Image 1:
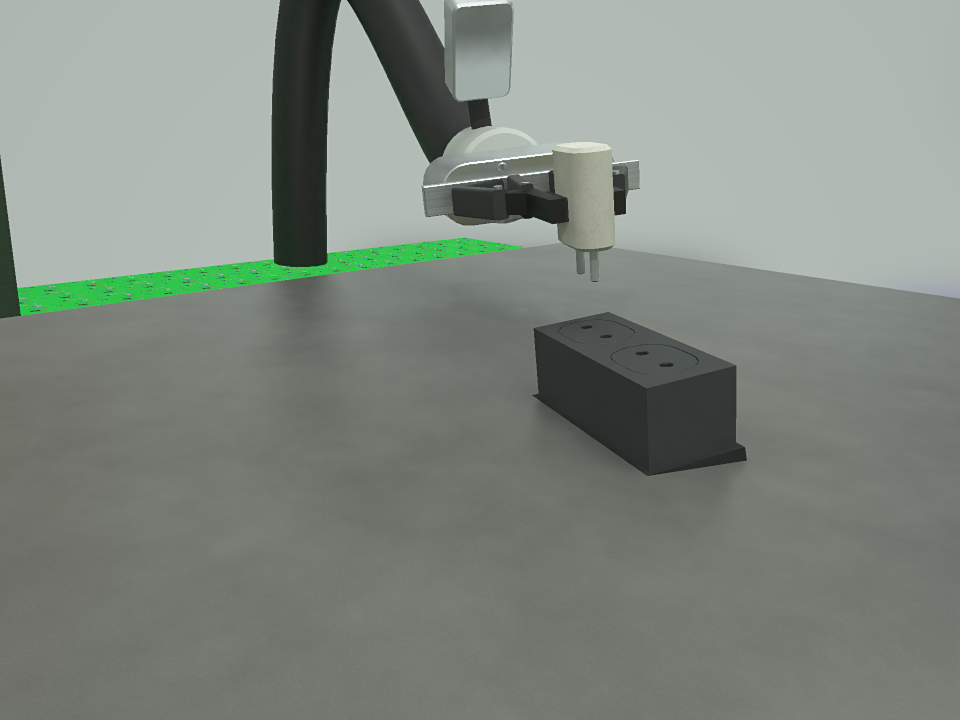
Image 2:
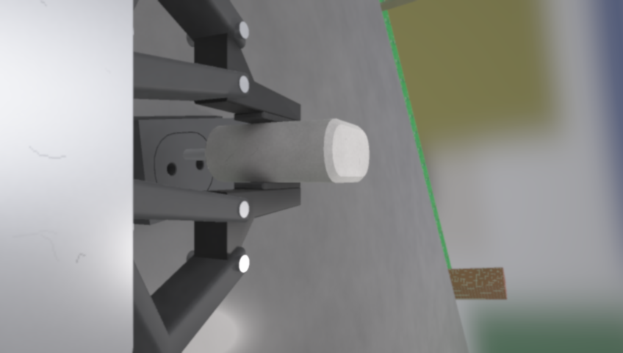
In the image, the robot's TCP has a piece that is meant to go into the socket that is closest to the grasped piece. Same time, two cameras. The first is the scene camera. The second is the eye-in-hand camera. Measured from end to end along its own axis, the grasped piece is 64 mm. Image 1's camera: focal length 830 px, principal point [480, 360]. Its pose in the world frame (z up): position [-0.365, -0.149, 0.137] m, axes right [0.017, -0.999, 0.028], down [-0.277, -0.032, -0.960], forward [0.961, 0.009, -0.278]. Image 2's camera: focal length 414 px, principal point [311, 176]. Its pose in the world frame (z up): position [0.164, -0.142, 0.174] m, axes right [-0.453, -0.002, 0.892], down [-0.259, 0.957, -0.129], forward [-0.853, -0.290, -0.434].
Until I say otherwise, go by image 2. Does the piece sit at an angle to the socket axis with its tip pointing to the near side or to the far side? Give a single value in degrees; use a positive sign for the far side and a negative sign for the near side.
0
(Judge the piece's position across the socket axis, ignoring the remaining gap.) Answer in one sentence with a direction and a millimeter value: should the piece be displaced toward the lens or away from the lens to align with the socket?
It should be displaced 16 mm away from the lens.
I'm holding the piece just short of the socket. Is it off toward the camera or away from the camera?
It's off toward the camera.
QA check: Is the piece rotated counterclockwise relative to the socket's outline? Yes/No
No
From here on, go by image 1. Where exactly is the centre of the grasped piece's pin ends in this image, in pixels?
[588, 277]
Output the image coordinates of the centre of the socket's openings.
[595, 331]
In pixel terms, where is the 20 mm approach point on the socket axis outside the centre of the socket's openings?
[593, 291]
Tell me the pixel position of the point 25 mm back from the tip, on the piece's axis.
[585, 227]
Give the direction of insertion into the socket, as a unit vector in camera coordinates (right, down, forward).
[0.09, 0.94, 0.32]
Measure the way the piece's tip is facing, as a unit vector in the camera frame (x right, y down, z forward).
[0.10, 0.94, 0.32]
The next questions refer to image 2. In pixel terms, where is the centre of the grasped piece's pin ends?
[202, 156]
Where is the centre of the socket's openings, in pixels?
[186, 166]
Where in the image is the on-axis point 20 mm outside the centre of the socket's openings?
[221, 166]
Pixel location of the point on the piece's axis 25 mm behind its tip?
[255, 154]
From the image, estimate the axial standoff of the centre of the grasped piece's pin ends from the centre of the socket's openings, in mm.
23
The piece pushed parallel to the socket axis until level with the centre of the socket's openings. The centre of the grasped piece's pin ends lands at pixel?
[159, 157]
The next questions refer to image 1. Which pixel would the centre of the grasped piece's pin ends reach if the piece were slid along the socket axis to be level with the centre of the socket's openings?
[590, 321]
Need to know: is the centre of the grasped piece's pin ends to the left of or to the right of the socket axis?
left
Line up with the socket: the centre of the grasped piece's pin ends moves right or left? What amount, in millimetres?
2 mm right
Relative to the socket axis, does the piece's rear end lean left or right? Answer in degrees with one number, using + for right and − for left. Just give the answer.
0
